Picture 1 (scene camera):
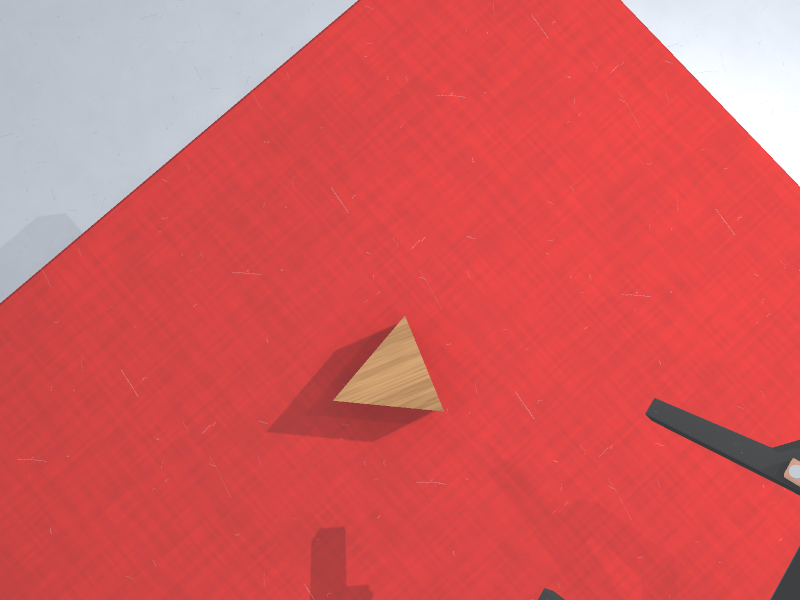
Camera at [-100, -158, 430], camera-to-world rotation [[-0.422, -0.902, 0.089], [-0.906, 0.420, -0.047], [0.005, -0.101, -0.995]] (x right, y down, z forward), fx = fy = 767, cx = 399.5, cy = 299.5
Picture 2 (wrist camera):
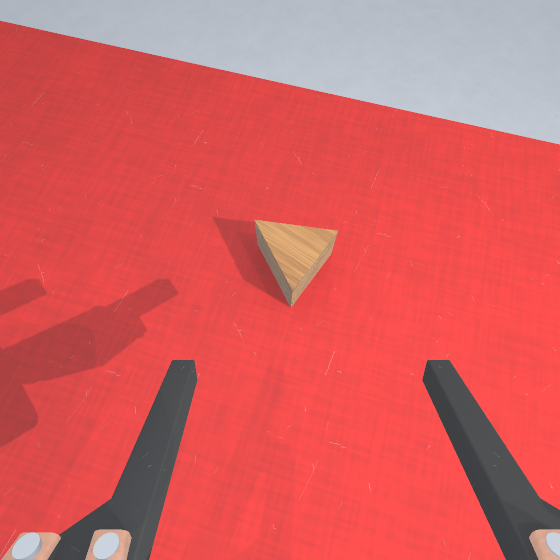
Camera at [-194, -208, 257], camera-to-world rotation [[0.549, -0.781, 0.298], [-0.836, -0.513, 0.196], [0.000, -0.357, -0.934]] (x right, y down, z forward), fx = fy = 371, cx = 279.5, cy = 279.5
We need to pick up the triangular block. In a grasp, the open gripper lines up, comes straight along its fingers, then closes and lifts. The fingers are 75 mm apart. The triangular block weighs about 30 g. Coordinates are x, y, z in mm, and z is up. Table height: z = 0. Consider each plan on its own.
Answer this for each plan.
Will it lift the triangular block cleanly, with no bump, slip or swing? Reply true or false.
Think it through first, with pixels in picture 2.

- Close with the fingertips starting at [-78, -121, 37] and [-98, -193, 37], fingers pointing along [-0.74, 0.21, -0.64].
Open fingertips: [267, 198] and [342, 274]
Their height above the table: 37 mm
Way in: clear.
The fingers overlap it by 7 mm from their tips.
They meet a corner or a slope.
That's too steep for friction to hold.
Answer: false

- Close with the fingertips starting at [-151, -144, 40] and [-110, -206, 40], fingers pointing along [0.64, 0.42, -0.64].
Open fingertips: [229, 297] and [352, 297]
Their height above the table: 40 mm
Way in: clear.
Between the pads: nothing. They close 6 mm short of it.
Answer: false
